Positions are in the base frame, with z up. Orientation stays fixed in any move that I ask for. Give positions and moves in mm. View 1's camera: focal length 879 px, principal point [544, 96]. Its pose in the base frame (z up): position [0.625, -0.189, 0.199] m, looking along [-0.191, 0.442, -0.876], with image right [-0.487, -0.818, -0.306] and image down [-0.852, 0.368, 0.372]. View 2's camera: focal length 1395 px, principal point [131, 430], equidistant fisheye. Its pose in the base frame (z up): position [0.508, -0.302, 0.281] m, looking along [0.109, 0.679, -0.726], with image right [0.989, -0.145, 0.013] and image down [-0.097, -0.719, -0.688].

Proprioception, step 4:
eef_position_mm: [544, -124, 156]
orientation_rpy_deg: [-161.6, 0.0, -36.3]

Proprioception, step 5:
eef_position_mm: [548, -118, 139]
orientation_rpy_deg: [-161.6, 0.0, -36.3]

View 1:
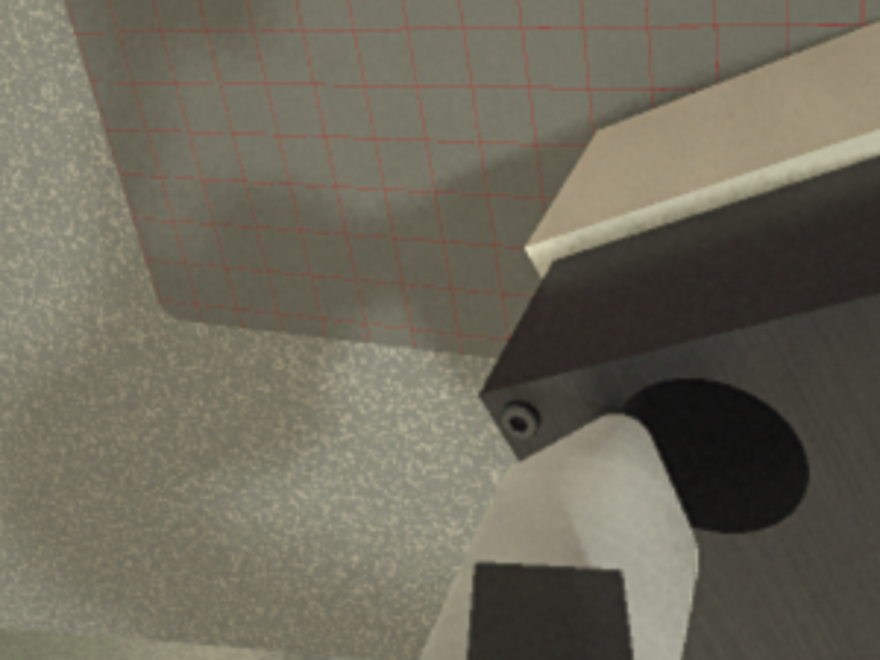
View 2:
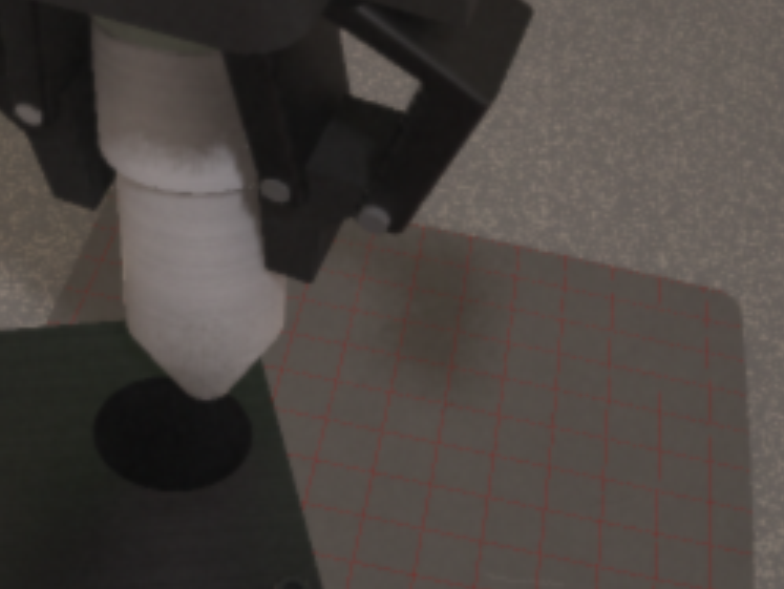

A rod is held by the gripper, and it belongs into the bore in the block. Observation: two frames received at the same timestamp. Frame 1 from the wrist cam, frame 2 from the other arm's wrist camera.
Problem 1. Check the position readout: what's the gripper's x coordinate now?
548 mm
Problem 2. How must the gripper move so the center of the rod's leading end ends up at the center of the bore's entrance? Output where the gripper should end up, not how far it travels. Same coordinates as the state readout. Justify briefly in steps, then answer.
Now at [548, -118, 139]
Move by [-8, -10, -2]
x: 548 - 8 = 540
y: -118 - 10 = -128
z: 139 - 2 = 137
So: [540, -128, 137]
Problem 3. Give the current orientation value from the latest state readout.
[-161.6, 0.0, -36.3]
